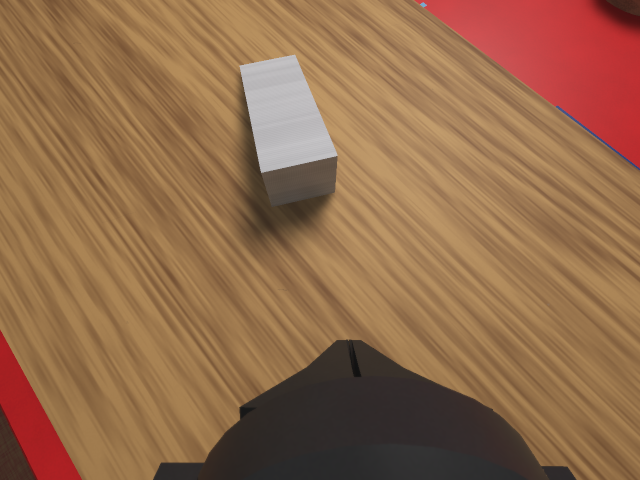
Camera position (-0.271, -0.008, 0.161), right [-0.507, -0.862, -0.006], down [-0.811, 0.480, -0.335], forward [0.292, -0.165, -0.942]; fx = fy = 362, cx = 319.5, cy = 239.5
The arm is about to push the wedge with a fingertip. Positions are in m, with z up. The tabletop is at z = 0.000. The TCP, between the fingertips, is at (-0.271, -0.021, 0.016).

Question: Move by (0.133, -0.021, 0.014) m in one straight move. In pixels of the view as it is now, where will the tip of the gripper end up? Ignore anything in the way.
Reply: (236, 65)

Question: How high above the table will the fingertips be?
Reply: 0.030 m

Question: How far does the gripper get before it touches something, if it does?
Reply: About 0.071 m

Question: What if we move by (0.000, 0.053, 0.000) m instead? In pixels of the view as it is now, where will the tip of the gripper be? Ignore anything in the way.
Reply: (223, 427)

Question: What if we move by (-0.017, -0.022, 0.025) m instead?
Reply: (440, 357)

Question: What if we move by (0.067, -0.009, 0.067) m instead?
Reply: (260, 93)

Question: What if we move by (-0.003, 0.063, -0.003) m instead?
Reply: (205, 449)

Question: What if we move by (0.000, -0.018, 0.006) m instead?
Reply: (390, 322)
